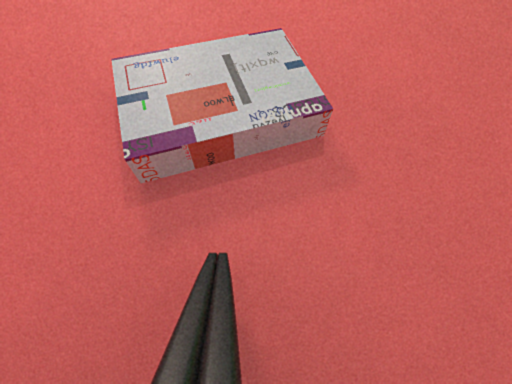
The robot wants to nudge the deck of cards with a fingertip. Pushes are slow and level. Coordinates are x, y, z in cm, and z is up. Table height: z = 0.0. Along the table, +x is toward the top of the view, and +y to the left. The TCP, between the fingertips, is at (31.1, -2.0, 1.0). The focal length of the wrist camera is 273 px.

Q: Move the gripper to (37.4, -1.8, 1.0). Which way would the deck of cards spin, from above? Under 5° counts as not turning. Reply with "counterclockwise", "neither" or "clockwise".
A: neither

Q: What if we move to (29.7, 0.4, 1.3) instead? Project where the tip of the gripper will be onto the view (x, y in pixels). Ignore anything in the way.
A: (129, 308)

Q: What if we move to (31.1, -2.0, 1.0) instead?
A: (217, 264)

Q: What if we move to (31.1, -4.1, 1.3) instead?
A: (283, 261)
